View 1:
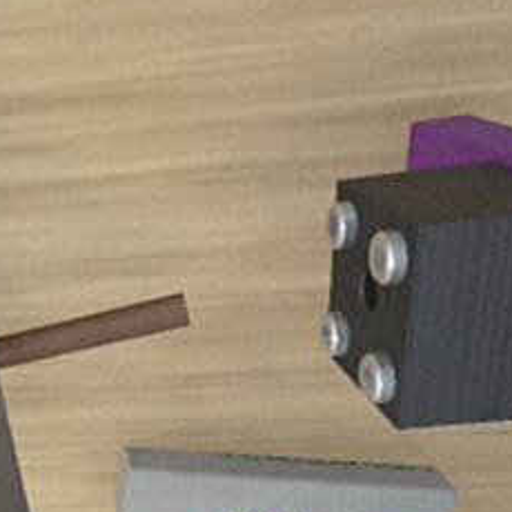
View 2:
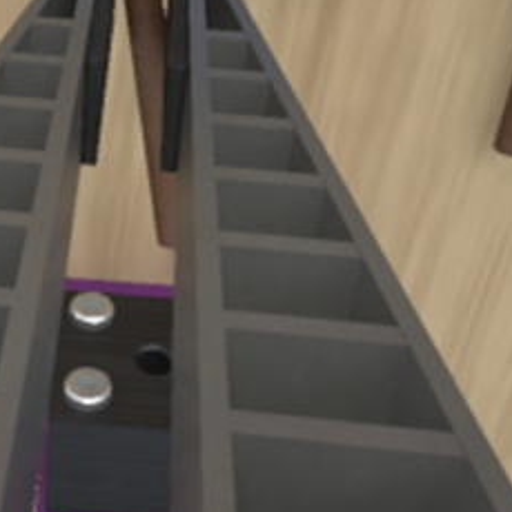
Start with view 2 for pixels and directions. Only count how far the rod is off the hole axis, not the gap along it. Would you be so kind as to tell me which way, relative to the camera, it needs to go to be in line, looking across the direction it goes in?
Away from the camera
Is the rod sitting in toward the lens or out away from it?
in
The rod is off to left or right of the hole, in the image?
Right
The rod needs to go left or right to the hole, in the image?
Left
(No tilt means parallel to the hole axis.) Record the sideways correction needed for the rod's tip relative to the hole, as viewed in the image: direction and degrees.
Left, 12°
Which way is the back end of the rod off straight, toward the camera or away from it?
Away from the camera, by 6°.
